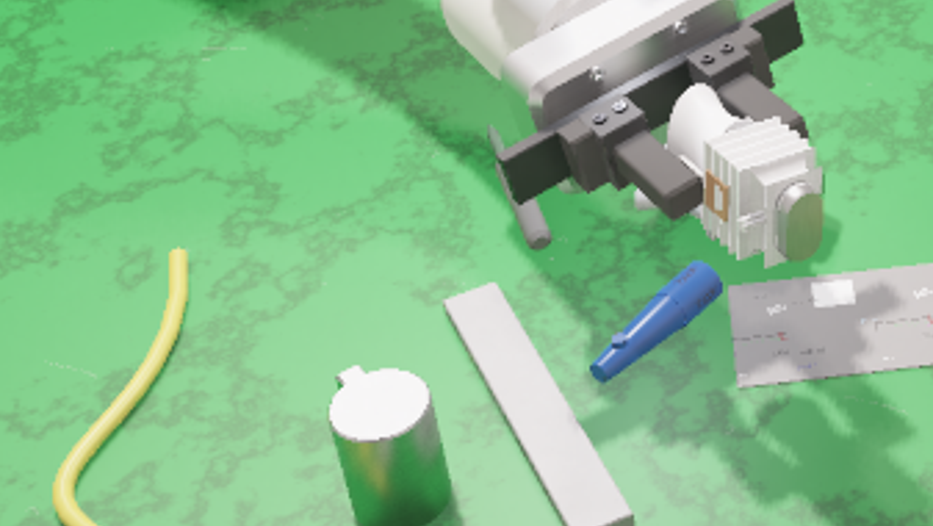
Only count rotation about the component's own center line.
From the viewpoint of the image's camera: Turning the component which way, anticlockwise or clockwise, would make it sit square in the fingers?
Anticlockwise
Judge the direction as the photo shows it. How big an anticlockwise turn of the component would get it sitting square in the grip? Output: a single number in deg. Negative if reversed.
16
